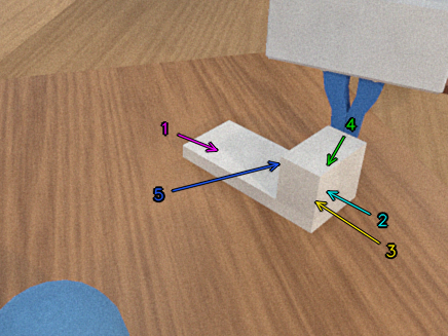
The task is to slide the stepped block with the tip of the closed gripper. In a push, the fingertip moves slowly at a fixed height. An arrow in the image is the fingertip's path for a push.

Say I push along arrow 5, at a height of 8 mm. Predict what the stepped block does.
It slides, and turns clockwise by about 35° (seen from above).
